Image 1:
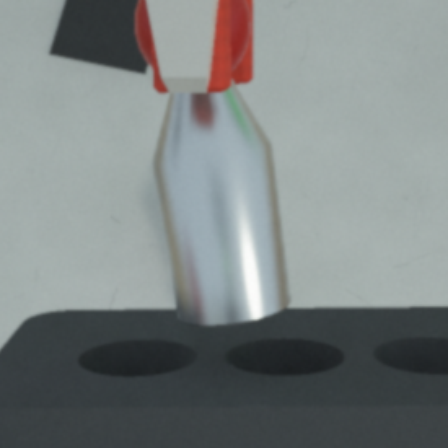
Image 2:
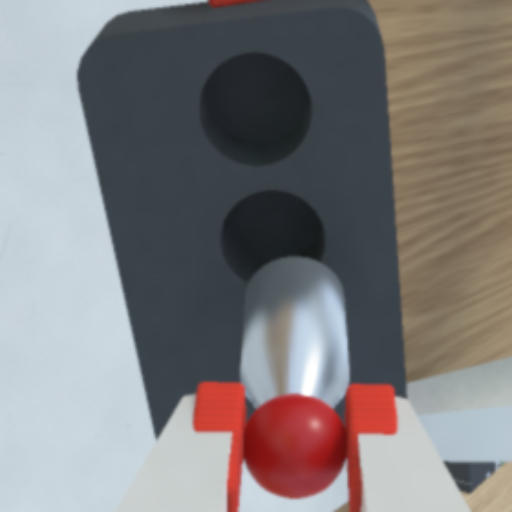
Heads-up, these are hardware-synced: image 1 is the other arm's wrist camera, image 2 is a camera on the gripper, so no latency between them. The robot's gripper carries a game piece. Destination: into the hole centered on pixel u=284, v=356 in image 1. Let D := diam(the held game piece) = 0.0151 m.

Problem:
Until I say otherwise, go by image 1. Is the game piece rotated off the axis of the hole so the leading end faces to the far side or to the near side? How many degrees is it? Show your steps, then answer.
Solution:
Leading end at [234, 310]
20 mm back along its center line: [211, 153]
If it were straight, that would be at [232, 152]
The difference has a component of 0.1 px to the far side
At about 0.97 px/mm, that's 0.1 / 0.97 = 0.1 mm
Its tail end leans asin(0.1 / 20) = 0° that way
Answer: 0°
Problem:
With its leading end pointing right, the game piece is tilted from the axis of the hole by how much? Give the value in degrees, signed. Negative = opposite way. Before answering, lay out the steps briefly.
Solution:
Leading end at [234, 310]
20 mm back along its center line: [211, 153]
If it were straight, that would be at [232, 152]
The difference has a component of 20.9 px left
At about 8.12 px/mm, that's 20.9 / 8.12 = 2.6 mm
Its tail end leans asin(2.6 / 20) = 7° that way, so its leading end points right
Answer: 7
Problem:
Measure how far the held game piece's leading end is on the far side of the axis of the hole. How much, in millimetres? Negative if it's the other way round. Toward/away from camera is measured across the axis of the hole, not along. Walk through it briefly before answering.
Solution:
Image 1: leading end at [234, 310], hole at [284, 356]
Image 2: leading end at [294, 298], hole at [272, 241]
Let g be the gap along the axis, d the offset away from image 1's camera, and s the offset to the right in image 1
s ≈ -6.7 mm
In image 1 it looks 5.9 mm out along the axis: 0.95 g + 0.31 d + 0.01 s = 5.9
In image 2 it looks 3.9 mm across the axis (right is positive): -0.98 d - 0.18 s = 3.9
Solving: g = 7.2 mm, d = -2.7 mm
Answer: -2.7
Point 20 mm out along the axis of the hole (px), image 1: [286, 207]
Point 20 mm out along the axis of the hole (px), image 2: [269, 296]
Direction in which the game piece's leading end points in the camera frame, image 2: [0.01, -0.64, 0.76]
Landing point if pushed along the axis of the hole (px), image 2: [294, 278]
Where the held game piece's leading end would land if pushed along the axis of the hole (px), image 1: [235, 362]
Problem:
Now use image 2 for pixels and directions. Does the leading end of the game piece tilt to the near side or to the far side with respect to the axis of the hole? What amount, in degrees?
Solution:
7° to the near side
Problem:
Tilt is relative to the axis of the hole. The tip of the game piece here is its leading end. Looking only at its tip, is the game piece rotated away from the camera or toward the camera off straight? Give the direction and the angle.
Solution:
Toward the camera, 7°
